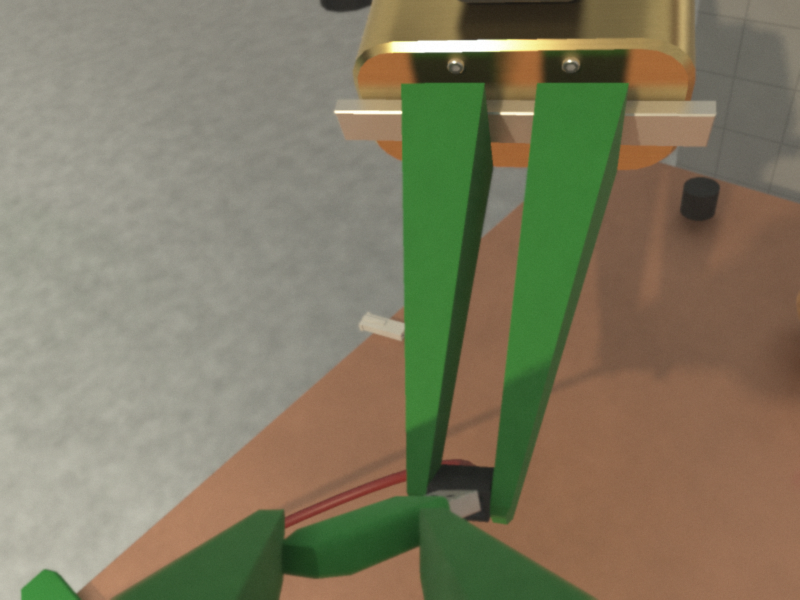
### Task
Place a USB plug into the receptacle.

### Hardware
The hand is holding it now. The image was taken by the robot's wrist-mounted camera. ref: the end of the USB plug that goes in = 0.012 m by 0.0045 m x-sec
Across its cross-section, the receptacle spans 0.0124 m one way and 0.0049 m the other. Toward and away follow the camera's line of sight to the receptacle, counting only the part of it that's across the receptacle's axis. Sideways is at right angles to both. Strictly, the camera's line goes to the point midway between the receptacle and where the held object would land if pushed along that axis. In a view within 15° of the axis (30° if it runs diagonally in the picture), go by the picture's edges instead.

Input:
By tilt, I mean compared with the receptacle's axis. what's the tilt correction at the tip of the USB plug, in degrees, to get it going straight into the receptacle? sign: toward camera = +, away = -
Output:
-16°

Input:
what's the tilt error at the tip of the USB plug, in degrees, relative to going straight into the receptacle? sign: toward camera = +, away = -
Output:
+16°

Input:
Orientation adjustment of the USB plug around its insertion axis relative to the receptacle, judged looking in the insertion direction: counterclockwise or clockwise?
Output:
clockwise

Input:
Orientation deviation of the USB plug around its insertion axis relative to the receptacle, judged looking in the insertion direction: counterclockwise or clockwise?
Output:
counterclockwise

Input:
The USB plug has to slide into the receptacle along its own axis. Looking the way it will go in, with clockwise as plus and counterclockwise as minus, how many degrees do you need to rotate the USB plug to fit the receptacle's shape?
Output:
+13°

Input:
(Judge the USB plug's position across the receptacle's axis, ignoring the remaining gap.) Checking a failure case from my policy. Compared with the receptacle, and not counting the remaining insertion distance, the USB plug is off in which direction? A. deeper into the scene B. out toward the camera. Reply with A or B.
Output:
B

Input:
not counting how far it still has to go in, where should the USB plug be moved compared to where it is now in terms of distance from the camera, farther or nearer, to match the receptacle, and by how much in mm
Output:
farther, 2.5 mm

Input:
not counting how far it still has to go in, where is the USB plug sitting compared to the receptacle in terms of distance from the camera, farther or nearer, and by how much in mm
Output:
nearer, 2.5 mm

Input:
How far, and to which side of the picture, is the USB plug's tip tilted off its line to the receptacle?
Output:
29° to the right

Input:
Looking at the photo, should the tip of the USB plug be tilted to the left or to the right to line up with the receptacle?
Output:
To the left.

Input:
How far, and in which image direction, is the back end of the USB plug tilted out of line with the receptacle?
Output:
29° to the left

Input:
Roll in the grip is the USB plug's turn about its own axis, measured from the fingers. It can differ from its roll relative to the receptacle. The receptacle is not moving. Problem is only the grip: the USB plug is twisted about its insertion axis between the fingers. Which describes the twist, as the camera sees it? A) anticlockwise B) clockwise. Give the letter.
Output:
A

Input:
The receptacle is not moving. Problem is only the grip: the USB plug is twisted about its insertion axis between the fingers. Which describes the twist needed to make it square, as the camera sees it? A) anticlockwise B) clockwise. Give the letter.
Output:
B

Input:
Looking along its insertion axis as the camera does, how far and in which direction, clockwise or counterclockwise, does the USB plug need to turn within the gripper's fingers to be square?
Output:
It needs to turn 15° clockwise in the fingers.
